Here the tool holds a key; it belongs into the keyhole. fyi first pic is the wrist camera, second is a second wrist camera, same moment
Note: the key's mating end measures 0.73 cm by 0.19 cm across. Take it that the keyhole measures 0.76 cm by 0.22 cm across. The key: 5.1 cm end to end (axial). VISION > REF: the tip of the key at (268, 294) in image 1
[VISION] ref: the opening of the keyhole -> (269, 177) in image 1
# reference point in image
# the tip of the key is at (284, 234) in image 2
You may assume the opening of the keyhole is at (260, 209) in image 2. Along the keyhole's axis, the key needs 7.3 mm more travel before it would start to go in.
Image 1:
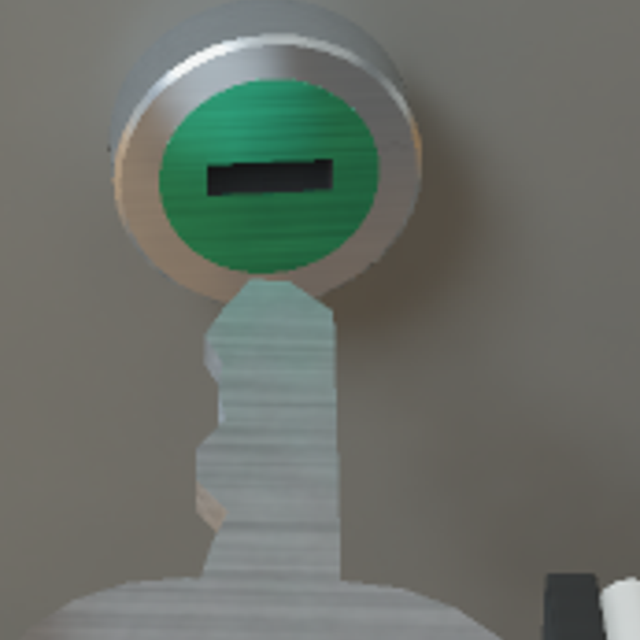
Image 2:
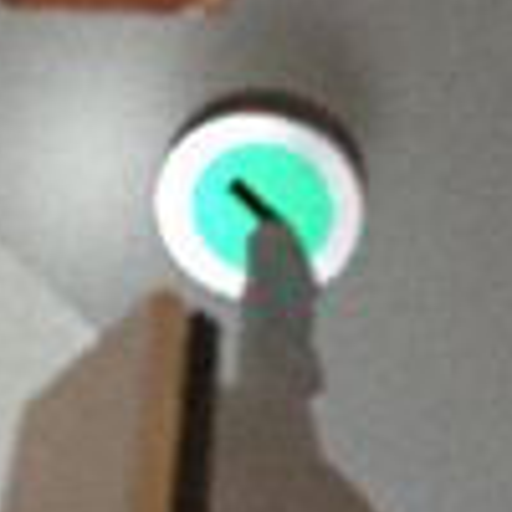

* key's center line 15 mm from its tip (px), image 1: (266, 460)
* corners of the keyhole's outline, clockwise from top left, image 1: (206, 164), (332, 158), (332, 190), (206, 195)
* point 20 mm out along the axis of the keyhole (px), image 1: (311, 379)
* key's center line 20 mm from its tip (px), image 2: (281, 390)
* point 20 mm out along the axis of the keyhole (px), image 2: (233, 334)
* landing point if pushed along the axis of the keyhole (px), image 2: (291, 193)
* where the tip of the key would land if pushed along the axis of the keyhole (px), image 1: (255, 224)

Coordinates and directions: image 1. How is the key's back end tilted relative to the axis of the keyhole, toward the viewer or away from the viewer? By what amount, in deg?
1° toward

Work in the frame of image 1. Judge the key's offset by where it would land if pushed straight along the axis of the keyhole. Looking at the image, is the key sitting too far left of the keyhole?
Yes

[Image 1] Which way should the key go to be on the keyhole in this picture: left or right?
right

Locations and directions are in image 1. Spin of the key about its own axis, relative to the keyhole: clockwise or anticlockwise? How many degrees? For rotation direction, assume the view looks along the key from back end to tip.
0°

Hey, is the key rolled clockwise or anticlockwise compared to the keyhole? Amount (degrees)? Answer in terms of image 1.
0°

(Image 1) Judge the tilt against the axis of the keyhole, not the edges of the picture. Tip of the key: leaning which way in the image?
Right

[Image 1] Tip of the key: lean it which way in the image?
Left

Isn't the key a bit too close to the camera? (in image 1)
No

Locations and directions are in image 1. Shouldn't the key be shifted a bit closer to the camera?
Yes
